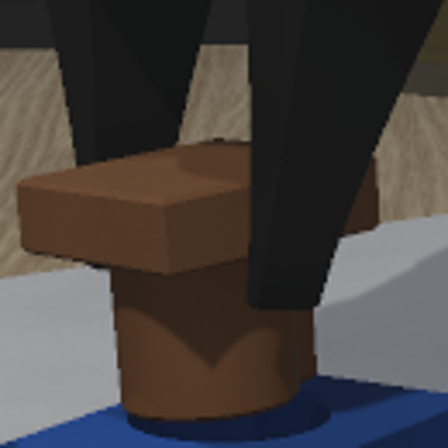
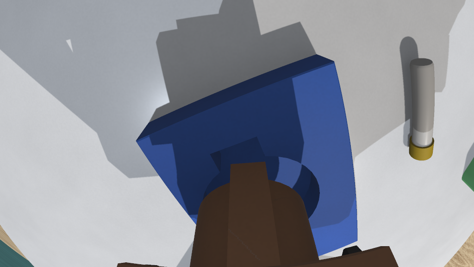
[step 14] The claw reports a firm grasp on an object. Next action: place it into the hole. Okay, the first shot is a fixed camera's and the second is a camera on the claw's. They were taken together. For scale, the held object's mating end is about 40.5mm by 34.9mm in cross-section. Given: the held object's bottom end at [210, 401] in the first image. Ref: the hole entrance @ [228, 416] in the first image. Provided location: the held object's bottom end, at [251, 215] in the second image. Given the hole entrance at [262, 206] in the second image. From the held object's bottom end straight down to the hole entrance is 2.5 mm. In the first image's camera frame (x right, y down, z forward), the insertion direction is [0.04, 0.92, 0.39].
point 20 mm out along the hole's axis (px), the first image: [228, 313]
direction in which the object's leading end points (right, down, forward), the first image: [0.11, 0.92, 0.38]
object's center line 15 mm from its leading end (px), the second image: [254, 254]
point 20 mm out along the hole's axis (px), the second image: [271, 256]
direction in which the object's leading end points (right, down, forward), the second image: [0.00, -0.50, 0.87]
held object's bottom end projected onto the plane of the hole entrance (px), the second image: [251, 210]
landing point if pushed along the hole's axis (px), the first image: [210, 413]
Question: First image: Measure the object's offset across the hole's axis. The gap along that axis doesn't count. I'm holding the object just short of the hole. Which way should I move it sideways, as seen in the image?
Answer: Right.
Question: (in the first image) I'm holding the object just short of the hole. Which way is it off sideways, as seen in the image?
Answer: Left.
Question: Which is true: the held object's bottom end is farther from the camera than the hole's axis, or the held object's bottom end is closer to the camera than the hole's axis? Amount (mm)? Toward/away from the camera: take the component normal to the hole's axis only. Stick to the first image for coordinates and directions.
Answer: farther, 2.2 mm
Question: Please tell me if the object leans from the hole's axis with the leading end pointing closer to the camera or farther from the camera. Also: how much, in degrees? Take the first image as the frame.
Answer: closer, 0.3°
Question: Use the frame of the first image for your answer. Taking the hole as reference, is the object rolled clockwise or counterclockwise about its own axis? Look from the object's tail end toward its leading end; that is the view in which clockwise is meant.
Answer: clockwise
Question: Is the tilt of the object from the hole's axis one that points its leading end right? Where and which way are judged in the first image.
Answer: yes
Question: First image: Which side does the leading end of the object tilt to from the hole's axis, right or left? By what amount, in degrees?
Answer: right, 3.8°
